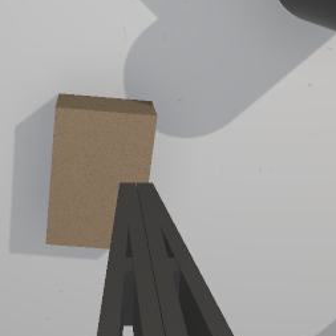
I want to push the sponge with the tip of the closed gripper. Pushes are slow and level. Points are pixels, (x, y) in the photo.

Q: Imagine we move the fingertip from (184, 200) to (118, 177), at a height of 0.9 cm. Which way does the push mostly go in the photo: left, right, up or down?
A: left

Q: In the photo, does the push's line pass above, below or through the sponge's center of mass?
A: Through it

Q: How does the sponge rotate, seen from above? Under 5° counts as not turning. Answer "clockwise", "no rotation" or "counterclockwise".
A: no rotation
